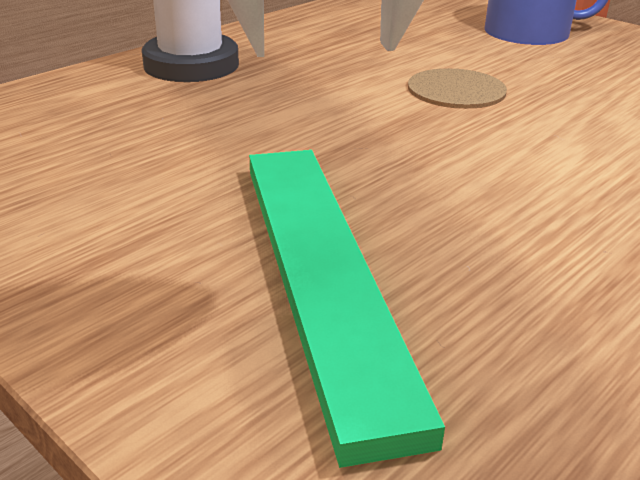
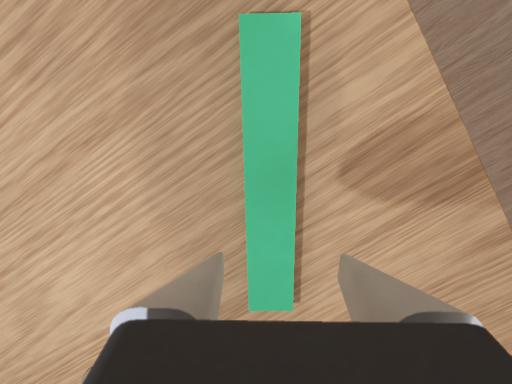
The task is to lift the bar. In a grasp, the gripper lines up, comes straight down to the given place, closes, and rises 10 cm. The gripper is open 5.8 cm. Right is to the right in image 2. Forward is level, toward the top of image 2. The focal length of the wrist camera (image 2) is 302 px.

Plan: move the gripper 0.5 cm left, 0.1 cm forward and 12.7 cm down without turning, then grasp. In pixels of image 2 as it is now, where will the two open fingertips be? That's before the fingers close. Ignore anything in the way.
(233, 184) and (297, 184)

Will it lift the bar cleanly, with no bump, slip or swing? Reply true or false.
true
